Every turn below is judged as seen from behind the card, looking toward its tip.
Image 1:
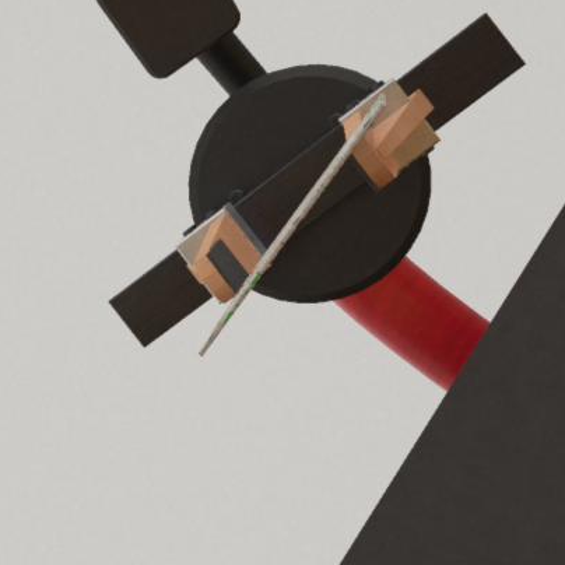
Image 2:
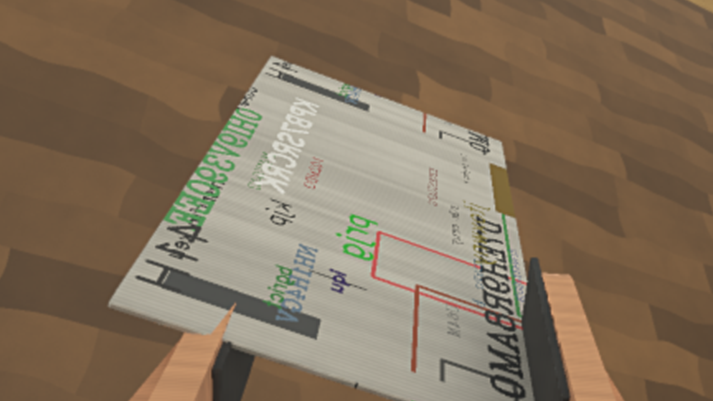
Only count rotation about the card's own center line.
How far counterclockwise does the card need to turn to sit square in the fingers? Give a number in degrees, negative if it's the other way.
17

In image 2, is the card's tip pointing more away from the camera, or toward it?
away

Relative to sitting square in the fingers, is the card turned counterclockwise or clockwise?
clockwise

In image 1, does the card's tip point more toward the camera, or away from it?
toward
